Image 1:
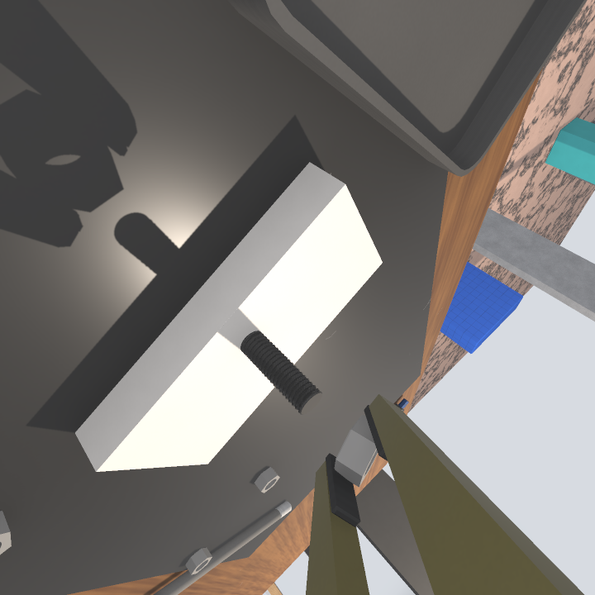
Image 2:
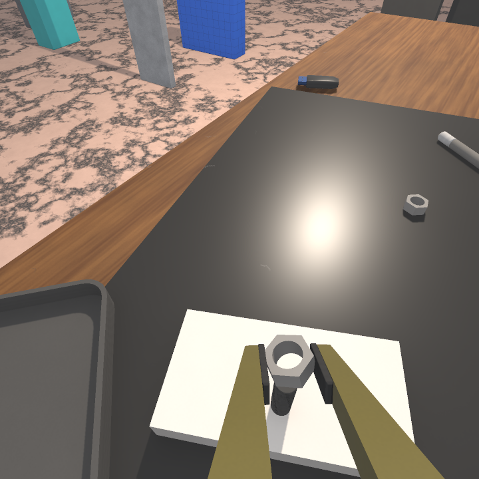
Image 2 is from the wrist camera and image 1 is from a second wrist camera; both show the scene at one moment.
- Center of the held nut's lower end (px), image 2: [290, 366]
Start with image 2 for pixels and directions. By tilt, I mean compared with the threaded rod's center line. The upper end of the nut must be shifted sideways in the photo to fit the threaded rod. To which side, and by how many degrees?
Right, 15°
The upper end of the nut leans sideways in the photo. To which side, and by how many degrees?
Left, 15°
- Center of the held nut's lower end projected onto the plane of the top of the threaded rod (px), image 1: [311, 404]
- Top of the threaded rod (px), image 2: [286, 381]
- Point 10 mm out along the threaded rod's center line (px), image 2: [289, 369]
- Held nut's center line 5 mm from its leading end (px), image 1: [366, 453]
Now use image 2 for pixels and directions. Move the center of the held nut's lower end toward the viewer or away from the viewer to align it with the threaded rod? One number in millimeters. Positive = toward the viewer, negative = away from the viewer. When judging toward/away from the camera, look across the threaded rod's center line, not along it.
0
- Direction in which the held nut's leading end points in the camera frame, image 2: [0.24, 0.76, 0.61]
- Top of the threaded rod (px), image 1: [311, 403]
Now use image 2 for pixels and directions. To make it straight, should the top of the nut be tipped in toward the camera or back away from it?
It should be tipped 4 degrees in toward the camera.
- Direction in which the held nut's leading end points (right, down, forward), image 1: [-0.83, -0.41, 0.38]
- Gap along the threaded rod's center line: 13 mm
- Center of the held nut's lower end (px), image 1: [347, 442]
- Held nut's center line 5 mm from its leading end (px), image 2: [288, 357]
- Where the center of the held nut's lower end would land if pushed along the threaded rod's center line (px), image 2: [286, 382]
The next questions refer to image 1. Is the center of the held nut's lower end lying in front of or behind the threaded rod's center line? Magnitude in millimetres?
0 mm
